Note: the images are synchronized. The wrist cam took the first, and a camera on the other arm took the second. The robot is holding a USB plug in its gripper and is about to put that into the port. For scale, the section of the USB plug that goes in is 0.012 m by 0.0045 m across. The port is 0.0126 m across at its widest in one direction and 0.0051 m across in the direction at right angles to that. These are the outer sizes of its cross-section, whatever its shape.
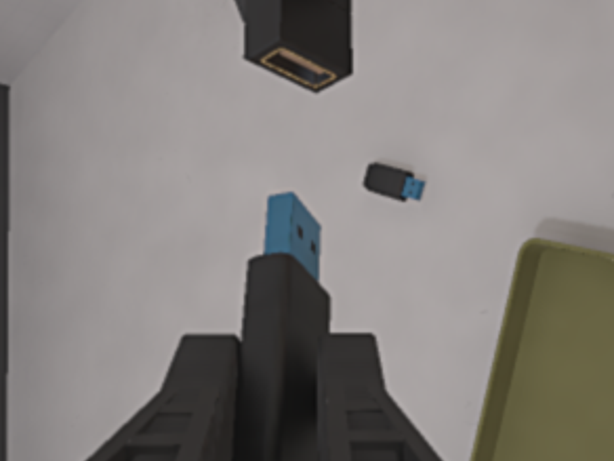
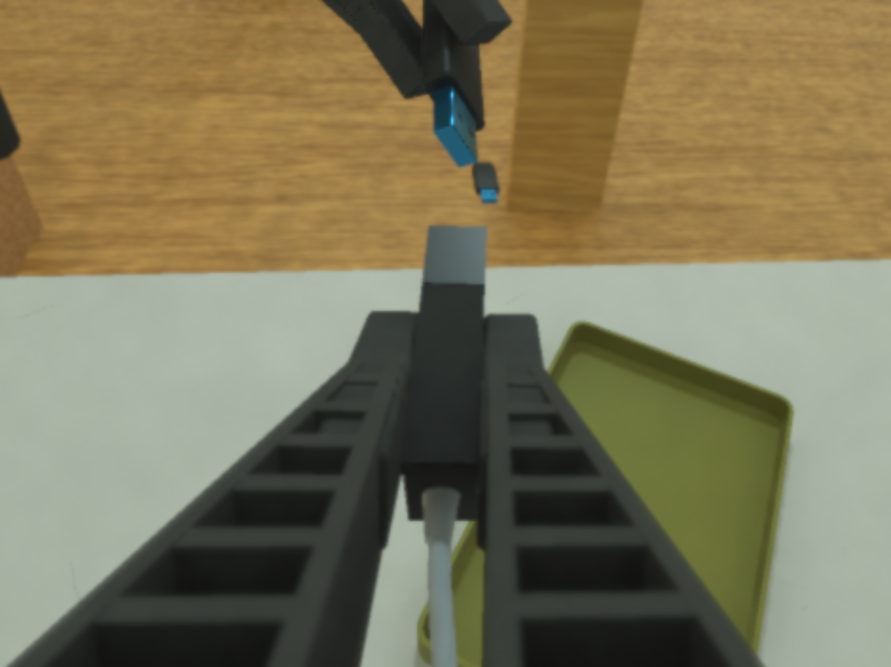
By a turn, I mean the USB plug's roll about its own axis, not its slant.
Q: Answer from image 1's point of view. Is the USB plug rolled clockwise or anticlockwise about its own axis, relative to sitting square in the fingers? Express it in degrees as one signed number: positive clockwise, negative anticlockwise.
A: -22
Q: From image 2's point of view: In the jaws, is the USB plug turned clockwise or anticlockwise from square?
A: clockwise
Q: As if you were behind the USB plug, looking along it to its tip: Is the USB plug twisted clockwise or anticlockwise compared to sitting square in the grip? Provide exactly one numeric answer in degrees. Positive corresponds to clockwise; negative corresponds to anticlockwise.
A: -22
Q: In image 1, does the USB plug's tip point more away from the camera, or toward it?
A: away
